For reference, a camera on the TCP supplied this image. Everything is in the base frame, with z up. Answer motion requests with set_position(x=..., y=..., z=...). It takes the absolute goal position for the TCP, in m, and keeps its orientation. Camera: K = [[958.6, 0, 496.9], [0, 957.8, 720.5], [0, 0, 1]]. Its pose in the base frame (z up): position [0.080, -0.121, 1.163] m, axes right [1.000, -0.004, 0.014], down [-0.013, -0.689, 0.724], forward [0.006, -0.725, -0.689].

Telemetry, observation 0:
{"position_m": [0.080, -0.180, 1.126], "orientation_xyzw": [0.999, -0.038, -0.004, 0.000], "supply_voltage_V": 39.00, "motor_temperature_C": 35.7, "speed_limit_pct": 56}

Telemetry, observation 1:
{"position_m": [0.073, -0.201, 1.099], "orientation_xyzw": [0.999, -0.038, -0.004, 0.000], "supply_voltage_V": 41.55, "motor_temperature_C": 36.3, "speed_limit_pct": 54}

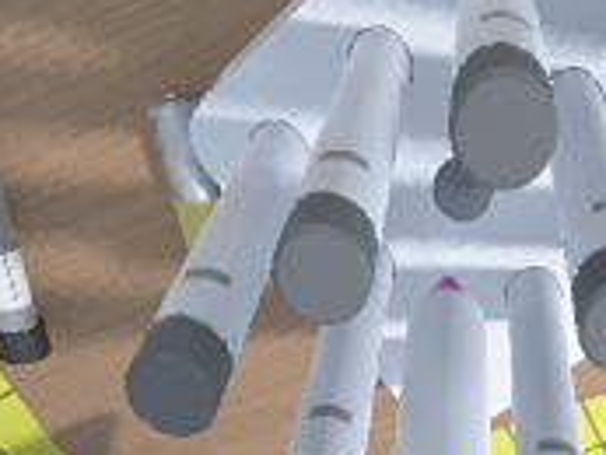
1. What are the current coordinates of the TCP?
[0.073, -0.201, 1.099]

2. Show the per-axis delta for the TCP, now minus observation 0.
[-0.007, -0.021, -0.027]

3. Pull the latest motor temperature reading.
36.3 C

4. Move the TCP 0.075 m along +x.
set_position(x=0.148, y=-0.201, z=1.099)
